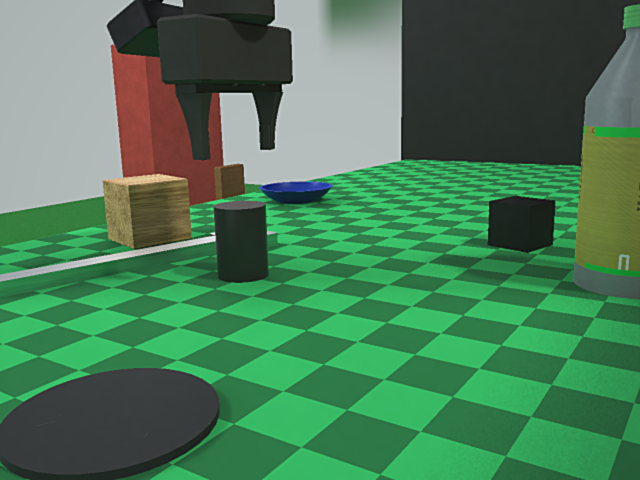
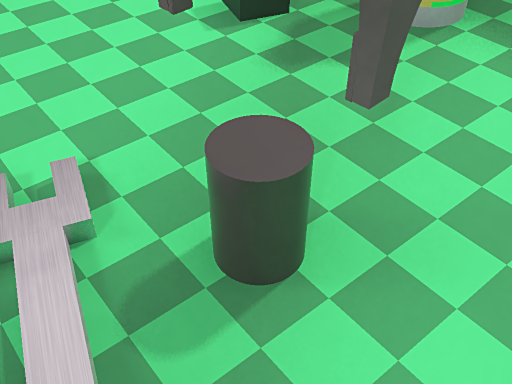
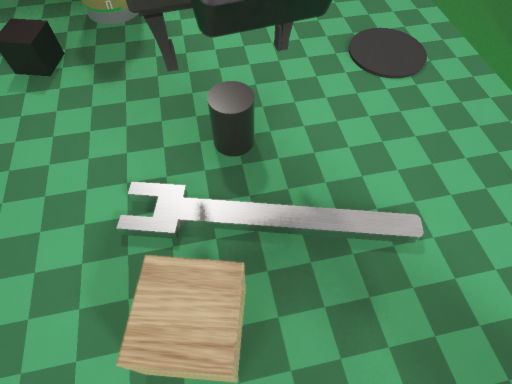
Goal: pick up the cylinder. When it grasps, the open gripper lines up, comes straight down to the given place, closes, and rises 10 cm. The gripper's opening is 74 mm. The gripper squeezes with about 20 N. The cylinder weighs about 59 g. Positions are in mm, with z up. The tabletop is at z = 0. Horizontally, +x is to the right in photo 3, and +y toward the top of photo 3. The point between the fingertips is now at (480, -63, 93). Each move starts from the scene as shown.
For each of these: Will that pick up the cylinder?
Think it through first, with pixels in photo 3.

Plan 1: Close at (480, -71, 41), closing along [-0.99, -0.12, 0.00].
Open fingertips: (187, 118) and (274, 111)
Their height above the table: 41 mm
Way in: clear.
The fingers overlap it by 14 mm from their tips.
Width at the pads: 37 mm
Once gripped, the pads press on it about 10° from head-on.
Weight: about 59 g
Center of mass: (232, 120), 7 mm horizontally from the middle of where it's gripped
The pads can hold that.
Answer: Yes

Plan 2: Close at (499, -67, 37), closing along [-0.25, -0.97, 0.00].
Open fingertips: (241, 147) and (263, 87)
Their height above the table: 37 mm
Way in: clear.
The fingers overlap it by 18 mm from their tips.
They meet a corner or a slope.
That's too steep for friction to hold.
Answer: No

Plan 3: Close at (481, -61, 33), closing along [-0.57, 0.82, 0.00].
Open fingertips: (211, 89) and (256, 140)
Their height above the table: 33 mm
Way in: clear.
The fingers overlap it by 22 mm from their tips.
Width at the pads: 38 mm
Once gripped, the pads press on it head-on.
Weight: about 59 g
Center of mass: (232, 120), 1 mm horizontally from the middle of where it's gripped
The pads can hold that.
Answer: Yes

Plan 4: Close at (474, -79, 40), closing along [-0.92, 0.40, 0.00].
Open fingertips: (184, 110) and (263, 137)
Their height above the table: 40 mm
Way in: clear.
The fingers overlap it by 15 mm from their tips.
They meet a corner or a slope.
That's too steep for friction to hold.
Answer: No

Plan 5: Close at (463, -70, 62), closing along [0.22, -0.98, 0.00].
Open fingertips: (202, 65) and (215, 129)
Their height above the table: 62 mm
Way in: clear.
Between the pads: nothing. They close 7 mm short of it.
Answer: No

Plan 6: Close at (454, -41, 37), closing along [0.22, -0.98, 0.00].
Open fingertips: (198, 68) and (210, 124)
Their height above the table: 37 mm
Way in: a finger hits the cylinder at (212, 108).
Answer: No

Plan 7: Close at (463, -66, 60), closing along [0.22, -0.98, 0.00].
Open fingertips: (201, 65) and (215, 128)
Their height above the table: 60 mm
Way in: clear.
Between the pads: nothing. They close 5 mm short of it.
Answer: No

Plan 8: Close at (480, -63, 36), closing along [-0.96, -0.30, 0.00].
Open fingertips: (190, 122) and (271, 105)
Their height above the table: 36 mm
Way in: clear.
The fingers overlap it by 19 mm from their tips.
Width at the pads: 38 mm
Once gripped, the pads press on it head-on.
Weight: about 59 g
Center of mass: (232, 120), 1 mm horizontally from the middle of where it's gripped
The pads can hold that.
Answer: Yes
